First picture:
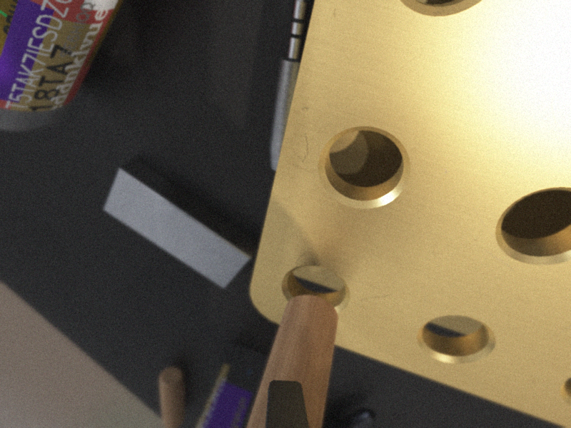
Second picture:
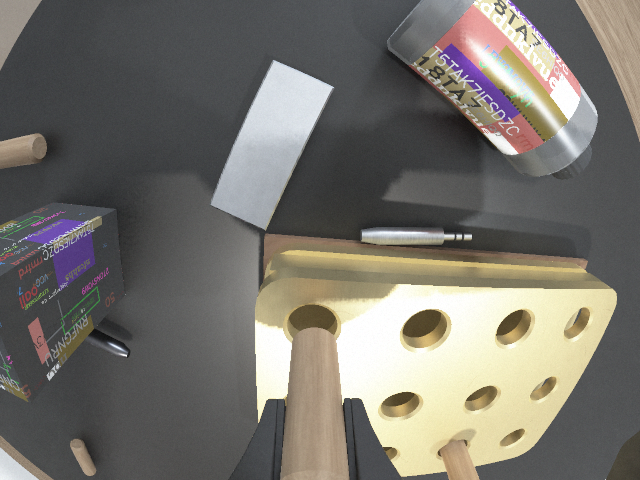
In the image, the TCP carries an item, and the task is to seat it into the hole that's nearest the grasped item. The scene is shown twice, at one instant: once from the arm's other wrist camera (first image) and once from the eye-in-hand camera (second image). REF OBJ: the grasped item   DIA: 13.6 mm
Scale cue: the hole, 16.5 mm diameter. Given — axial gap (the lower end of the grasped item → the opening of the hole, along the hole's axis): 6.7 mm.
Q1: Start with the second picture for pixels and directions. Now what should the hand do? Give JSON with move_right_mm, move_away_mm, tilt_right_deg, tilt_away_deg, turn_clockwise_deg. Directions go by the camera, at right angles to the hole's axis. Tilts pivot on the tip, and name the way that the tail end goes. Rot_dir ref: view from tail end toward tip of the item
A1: {"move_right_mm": -0.7, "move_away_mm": -0.5, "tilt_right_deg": 0, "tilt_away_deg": 0, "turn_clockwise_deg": 0}
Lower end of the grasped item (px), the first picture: (312, 309)
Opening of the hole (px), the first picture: (315, 291)
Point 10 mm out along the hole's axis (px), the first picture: (307, 320)
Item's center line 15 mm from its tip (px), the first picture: (300, 359)
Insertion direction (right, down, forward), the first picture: [0.25, -0.53, 0.81]
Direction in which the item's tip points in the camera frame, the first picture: [0.24, -0.54, 0.81]
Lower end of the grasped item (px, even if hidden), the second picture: (314, 341)
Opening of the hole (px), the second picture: (312, 328)
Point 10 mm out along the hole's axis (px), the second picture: (312, 347)
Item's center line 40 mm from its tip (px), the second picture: (314, 452)
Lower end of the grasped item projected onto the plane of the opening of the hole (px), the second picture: (314, 329)
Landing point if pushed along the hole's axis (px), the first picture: (317, 290)
